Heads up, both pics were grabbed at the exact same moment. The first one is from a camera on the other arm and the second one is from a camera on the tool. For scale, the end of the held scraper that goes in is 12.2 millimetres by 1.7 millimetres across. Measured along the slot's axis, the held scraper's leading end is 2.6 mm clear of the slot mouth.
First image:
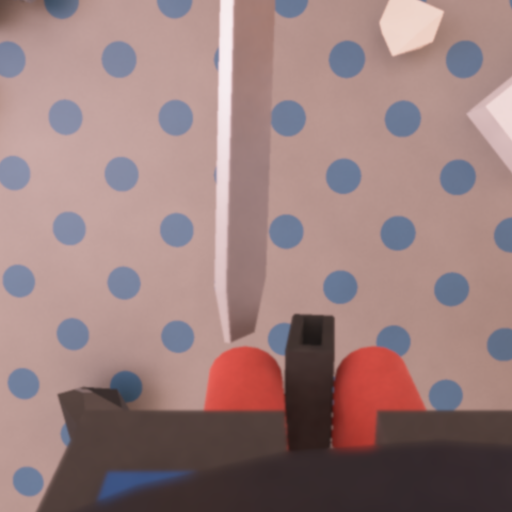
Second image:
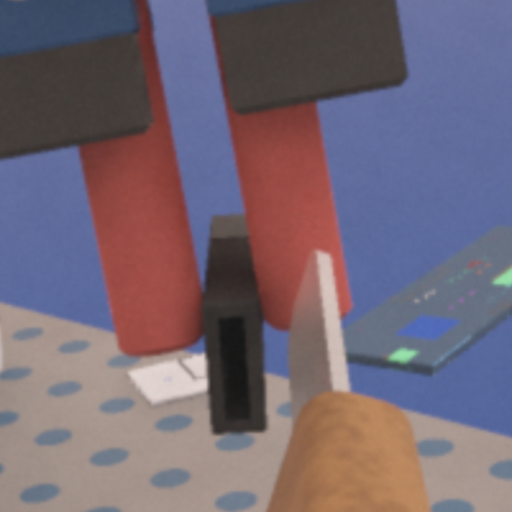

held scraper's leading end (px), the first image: (240, 337)
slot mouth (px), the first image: (311, 330)
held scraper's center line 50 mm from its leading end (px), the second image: (323, 458)
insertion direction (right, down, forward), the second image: [0.01, -0.28, 0.96]
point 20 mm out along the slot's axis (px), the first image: (316, 204)
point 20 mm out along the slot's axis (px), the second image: (233, 421)
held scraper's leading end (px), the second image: (306, 277)

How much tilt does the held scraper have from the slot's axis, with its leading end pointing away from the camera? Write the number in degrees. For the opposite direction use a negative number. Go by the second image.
-6

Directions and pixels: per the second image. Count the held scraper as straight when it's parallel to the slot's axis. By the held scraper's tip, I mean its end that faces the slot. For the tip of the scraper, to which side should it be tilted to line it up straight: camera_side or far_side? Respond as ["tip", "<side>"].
["tip", "far_side"]

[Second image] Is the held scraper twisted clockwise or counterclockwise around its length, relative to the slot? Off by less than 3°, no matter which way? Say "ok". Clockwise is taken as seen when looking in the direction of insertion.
clockwise
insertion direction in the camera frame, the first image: [-0.01, 0.97, 0.24]
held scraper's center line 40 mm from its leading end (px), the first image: (248, 41)
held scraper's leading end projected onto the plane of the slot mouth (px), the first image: (240, 354)
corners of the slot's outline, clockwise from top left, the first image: (303, 316), (323, 317), (321, 345), (299, 344)
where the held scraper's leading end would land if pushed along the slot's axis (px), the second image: (305, 272)
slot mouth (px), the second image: (234, 369)

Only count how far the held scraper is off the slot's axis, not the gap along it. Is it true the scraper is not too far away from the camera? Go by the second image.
Yes

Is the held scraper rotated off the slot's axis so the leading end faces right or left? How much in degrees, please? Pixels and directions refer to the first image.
left, 1°
